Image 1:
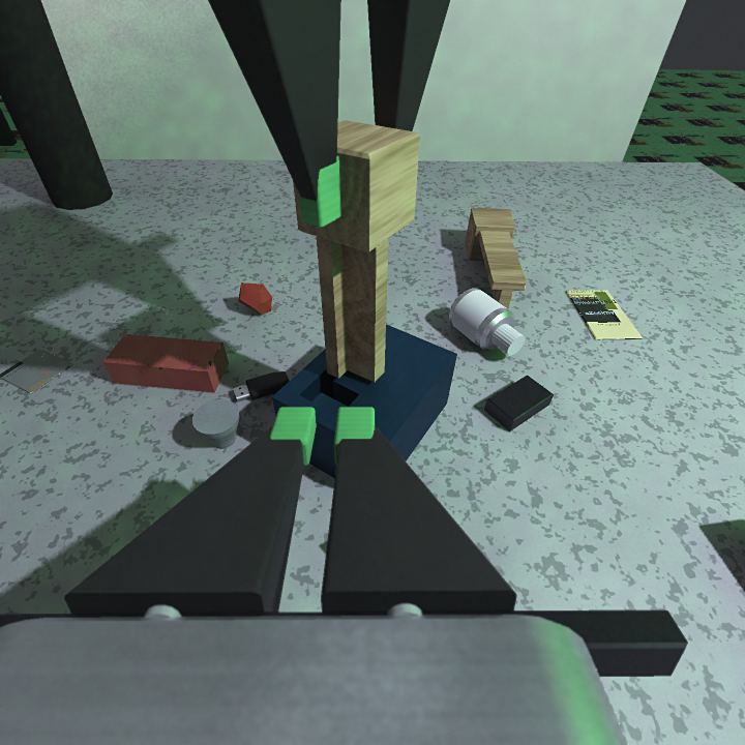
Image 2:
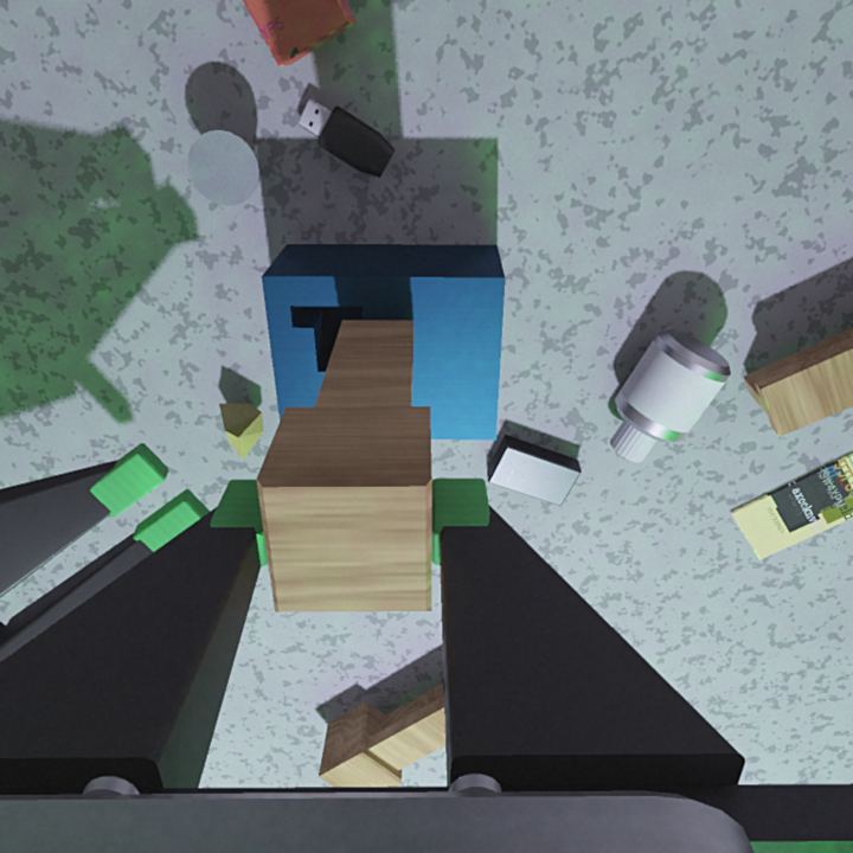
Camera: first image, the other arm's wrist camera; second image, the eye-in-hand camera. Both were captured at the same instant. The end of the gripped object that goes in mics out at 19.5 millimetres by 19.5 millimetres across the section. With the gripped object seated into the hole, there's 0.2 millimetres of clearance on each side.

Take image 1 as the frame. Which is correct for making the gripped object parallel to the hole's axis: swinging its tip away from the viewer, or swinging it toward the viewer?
away

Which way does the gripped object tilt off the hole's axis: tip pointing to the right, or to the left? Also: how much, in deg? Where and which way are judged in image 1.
right, 0.9°

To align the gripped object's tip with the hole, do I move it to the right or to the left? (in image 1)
left

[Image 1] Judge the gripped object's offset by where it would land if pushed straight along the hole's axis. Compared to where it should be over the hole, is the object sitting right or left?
right

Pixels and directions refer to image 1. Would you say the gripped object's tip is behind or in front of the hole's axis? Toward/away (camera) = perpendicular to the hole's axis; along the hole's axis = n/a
behind

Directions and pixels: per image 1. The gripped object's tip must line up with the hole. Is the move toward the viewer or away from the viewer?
toward

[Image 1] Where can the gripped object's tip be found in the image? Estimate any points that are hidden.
(359, 369)

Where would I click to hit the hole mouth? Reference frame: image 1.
(333, 390)

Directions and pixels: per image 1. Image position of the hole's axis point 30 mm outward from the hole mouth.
(330, 332)

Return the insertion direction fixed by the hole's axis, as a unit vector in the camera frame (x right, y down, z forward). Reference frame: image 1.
[-0.02, 0.71, 0.70]

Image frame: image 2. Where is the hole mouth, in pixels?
(328, 340)

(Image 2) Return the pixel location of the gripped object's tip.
(379, 353)

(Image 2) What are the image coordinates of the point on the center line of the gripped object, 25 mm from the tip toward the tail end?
(373, 389)

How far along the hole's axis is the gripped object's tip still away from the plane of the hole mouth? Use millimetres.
1.9 mm

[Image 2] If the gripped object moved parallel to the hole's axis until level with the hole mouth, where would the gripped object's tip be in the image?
(379, 350)

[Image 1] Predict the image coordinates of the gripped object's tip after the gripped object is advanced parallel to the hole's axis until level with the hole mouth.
(359, 372)

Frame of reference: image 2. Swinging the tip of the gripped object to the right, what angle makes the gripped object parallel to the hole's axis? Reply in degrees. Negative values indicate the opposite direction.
1.0
